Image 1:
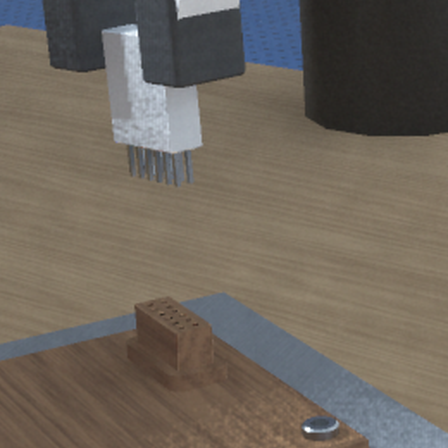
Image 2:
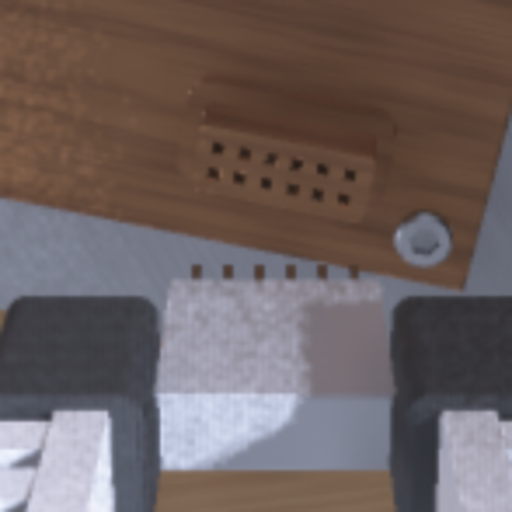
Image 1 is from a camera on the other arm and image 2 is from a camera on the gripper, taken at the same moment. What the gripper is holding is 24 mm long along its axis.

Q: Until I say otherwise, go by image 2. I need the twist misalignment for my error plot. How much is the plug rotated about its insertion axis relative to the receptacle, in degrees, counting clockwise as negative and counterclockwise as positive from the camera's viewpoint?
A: 10.8°
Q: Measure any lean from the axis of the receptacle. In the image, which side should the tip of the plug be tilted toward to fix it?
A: Right
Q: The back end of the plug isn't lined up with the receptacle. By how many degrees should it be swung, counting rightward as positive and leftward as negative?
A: -3.9°
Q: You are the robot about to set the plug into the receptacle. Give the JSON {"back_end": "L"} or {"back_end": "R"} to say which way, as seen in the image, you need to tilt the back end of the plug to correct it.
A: {"back_end": "L"}
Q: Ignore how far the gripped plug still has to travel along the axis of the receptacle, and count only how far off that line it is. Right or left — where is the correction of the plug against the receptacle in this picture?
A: Left
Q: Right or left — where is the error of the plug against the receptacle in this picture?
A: Right
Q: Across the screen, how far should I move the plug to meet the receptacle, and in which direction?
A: 1 mm to the left
